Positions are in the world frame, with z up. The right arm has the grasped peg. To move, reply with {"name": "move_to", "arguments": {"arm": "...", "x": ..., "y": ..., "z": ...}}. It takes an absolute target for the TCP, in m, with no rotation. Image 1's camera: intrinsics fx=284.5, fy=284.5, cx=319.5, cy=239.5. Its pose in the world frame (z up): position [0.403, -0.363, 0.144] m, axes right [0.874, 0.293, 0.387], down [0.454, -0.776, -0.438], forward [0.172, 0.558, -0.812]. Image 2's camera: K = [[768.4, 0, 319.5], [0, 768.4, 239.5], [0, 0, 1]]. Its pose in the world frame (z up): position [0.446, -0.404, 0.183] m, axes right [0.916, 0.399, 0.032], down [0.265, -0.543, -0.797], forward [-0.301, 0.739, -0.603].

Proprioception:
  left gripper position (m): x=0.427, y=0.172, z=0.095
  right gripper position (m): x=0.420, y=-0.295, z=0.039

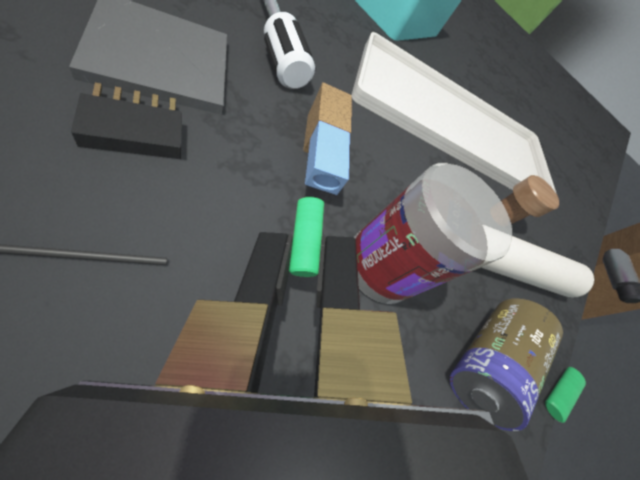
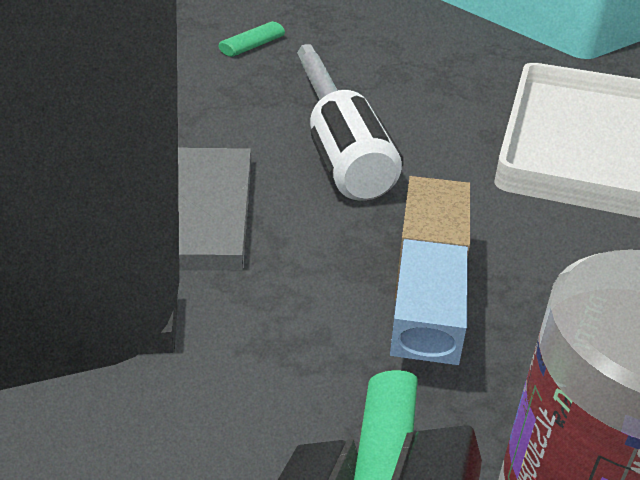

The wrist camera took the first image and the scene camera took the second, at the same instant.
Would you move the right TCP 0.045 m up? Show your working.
Now at x=0.420, y=-0.295, z=0.039
Move by x=0.000, y=0.000, z=0.045
x: 0.420 + 0.000 = 0.420
y: -0.295 + 0.000 = -0.295
z: 0.039 + 0.045 = 0.084
Answer: {"name": "move_to", "arguments": {"arm": "right", "x": 0.420, "y": -0.295, "z": 0.084}}
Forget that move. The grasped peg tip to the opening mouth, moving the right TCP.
{"name": "move_to", "arguments": {"arm": "right", "x": 0.423, "y": -0.277, "z": 0.037}}
